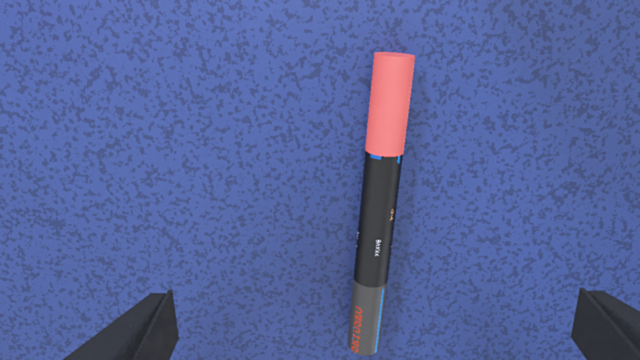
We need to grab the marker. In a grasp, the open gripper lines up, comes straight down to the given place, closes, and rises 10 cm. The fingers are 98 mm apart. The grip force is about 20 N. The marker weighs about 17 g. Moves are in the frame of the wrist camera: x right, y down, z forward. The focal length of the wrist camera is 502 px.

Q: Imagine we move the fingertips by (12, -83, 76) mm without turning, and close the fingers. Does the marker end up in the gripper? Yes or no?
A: Yes

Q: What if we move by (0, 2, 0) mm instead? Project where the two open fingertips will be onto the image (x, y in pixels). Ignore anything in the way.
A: (176, 320) and (574, 318)
